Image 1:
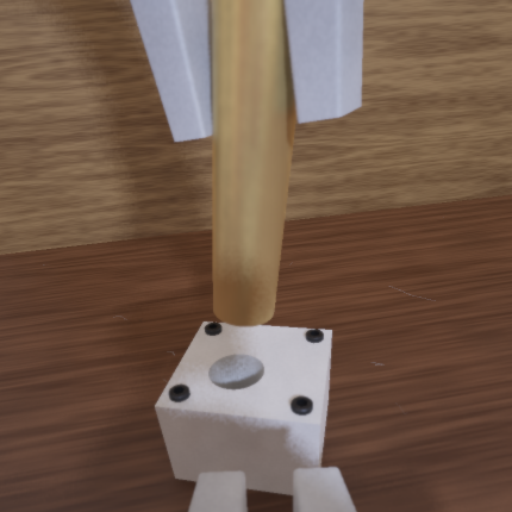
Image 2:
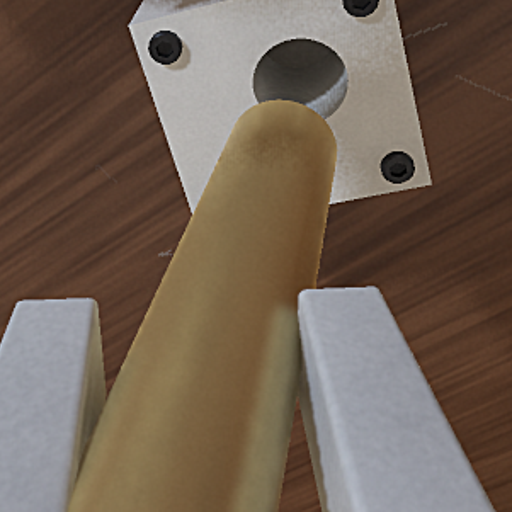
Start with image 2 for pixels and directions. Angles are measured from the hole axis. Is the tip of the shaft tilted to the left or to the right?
The tip is tilted to the right.
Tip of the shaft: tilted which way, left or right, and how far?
8° to the right
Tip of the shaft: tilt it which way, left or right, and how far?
8° to the left
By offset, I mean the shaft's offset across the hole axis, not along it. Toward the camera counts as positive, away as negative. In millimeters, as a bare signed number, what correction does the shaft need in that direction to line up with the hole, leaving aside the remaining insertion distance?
2.3
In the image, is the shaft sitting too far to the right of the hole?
No
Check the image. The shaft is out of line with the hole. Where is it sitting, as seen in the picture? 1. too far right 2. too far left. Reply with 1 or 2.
2
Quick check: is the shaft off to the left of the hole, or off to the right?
It's off to the left.
